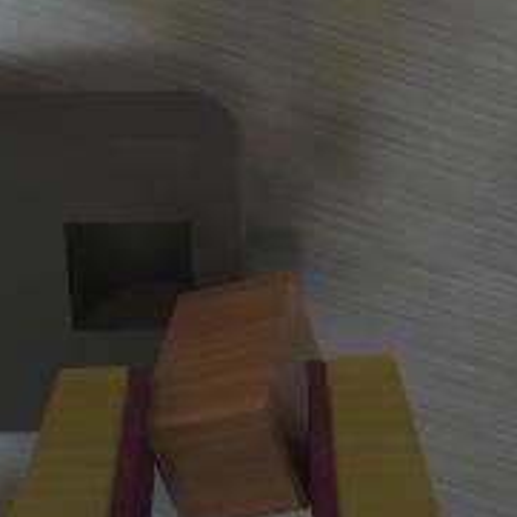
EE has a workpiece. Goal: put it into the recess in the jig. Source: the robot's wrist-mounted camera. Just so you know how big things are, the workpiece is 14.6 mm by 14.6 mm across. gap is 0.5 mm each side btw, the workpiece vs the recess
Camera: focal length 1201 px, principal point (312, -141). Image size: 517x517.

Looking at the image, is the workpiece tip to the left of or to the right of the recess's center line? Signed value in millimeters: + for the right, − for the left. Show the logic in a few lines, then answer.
Tip at (253, 328), recess at (130, 276)
Gap along the axis ≈ 1.5 mm
Pushed straight in, it lands at (253, 320)
Its miss has a component of 127.9 px to the right
Scale that way ≈ 7.97 px/mm
Offset = 127.9 / 7.97 = 16.0 mm
Answer: +16.0

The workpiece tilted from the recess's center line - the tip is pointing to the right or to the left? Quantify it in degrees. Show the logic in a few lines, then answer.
Tip at (253, 328)
20 mm back along its center line: (228, 446)
If it were straight, that would be at (246, 447)
The difference has a component of 17.6 px to the left
At about 9.14 px/mm, that's 17.6 / 9.14 = 1.9 mm
Its tail end leans asin(1.9 / 20) = 5° that way, so its tip points to the right
Answer: right, 5 deg

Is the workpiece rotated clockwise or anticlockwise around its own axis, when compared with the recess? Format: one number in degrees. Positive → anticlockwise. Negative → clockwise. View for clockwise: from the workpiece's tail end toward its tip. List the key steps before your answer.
Across its tip, its midline runs from (203, 338) to (303, 317)
Matched to the recess, that would run from (201, 325) to (306, 330)
So it's rolled about 17° anticlockwise
Answer: +17

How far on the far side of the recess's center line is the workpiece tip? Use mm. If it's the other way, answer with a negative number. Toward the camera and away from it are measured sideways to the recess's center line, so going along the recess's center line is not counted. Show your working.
Tip at (253, 328), recess at (130, 276)
Gap along the axis ≈ 1.5 mm
Pushed straight in, it lands at (253, 320)
Its miss has a component of 29.0 px further from the camera
Scale that way ≈ 6.84 px/mm
Offset = 29.0 / 6.84 = 4.2 mm
Answer: +4.2

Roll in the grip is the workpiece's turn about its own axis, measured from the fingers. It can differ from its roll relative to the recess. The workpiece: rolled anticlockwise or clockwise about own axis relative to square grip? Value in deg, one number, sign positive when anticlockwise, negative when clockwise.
+16
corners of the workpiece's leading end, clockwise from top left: (187, 294), (287, 272), (319, 361), (220, 381)
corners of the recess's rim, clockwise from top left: (63, 223), (191, 220), (196, 329), (72, 331)
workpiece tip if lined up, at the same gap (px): (129, 284)
